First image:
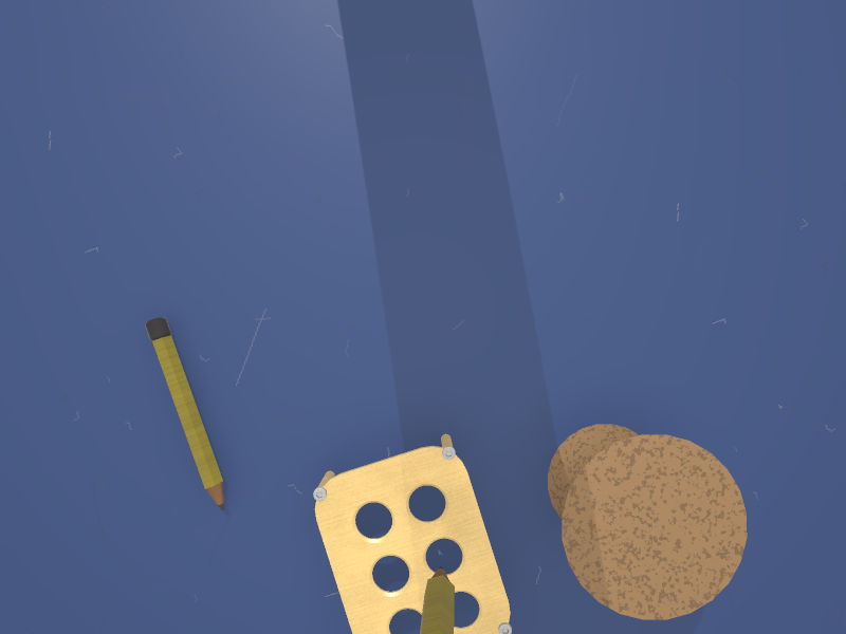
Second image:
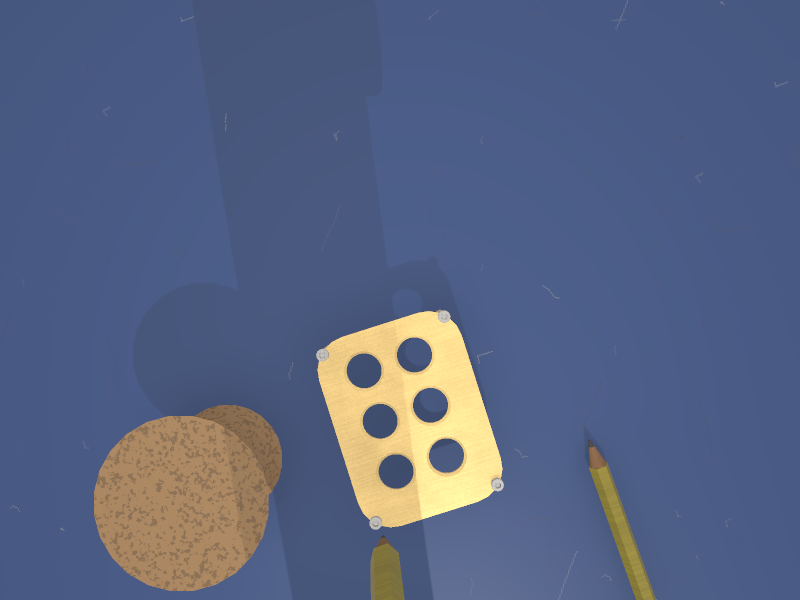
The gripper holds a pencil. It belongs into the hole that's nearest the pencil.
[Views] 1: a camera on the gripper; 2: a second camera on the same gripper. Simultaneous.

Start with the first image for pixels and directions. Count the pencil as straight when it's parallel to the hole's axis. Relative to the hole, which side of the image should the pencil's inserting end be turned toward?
Left
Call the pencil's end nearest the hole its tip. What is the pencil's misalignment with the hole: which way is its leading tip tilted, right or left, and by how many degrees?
Right, 4 degrees
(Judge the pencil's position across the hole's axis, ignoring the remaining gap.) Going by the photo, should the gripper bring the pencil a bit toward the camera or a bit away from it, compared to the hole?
A bit away from the camera, 0.9 mm.
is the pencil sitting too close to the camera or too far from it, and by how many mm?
too close to the camera, 0.9 mm
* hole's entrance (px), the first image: (427, 504)
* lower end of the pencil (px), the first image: (441, 567)
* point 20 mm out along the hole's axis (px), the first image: (427, 523)
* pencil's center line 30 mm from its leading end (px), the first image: (437, 622)
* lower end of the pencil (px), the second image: (383, 536)
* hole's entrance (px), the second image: (396, 472)
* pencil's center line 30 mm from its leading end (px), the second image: (386, 588)
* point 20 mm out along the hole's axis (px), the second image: (395, 489)
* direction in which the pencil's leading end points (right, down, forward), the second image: [-0.07, 0.00, 1.00]
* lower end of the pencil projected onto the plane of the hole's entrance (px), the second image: (388, 474)
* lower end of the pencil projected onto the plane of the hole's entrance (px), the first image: (435, 502)
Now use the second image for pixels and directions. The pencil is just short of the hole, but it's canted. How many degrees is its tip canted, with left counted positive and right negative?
+4°
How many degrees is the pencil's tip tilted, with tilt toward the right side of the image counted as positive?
-4°
